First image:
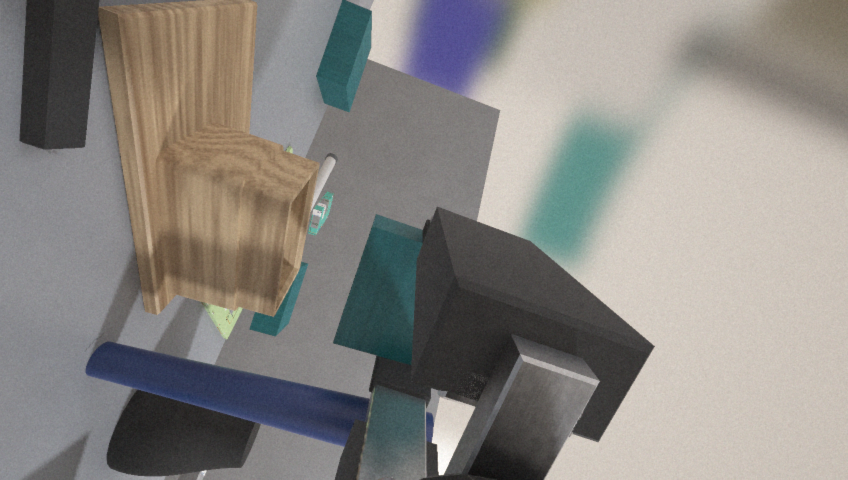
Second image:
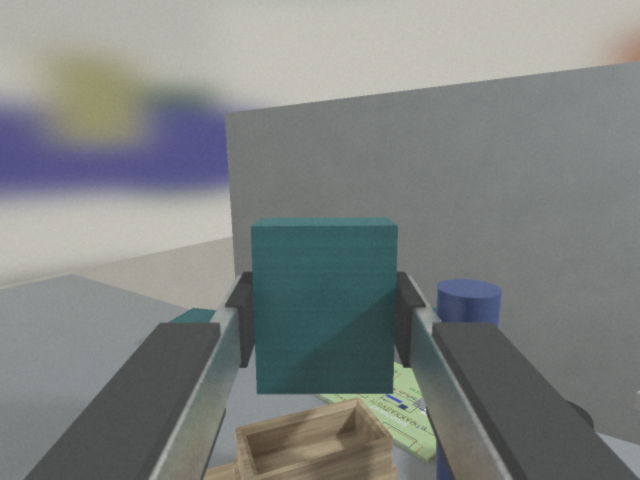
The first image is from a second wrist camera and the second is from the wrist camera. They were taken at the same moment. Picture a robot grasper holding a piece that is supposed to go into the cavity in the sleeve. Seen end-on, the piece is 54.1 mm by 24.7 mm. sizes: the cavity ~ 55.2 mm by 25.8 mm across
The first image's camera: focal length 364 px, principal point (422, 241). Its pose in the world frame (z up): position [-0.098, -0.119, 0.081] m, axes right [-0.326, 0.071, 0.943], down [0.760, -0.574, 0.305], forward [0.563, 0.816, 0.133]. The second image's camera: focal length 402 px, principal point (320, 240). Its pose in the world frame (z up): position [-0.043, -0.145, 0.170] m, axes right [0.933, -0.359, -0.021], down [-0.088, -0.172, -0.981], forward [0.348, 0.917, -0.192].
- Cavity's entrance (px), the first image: (295, 241)
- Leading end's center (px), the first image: (355, 276)
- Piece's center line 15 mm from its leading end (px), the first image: (387, 286)
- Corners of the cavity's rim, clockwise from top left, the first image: (315, 174), (297, 268), (277, 305), (293, 204)
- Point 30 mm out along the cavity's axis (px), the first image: (362, 262)
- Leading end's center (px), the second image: (324, 378)
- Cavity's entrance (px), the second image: (312, 433)
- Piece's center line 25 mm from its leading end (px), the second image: (324, 322)
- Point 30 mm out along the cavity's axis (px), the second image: (310, 371)
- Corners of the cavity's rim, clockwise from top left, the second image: (245, 431), (355, 403), (380, 435), (257, 471)
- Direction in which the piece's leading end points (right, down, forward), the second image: [0.01, 0.98, 0.18]
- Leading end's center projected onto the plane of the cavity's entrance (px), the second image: (325, 438)
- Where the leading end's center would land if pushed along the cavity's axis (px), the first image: (290, 256)
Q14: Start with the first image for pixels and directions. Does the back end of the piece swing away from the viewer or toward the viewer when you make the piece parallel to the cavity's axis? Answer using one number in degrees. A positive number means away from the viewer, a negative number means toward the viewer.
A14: -1.1
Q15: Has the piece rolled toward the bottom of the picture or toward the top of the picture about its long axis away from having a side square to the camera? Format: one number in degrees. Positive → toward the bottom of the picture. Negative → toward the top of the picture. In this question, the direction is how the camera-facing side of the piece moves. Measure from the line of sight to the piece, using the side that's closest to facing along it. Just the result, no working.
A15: 21.9
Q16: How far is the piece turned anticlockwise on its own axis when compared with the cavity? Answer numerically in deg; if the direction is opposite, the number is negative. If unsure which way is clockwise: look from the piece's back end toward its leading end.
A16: -21.1
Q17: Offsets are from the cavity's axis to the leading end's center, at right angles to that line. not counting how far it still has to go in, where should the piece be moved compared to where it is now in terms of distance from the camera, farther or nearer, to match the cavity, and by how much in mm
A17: farther, 1.0 mm
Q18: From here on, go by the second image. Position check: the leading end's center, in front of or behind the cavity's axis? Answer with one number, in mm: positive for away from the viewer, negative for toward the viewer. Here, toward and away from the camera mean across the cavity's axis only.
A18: -3.5
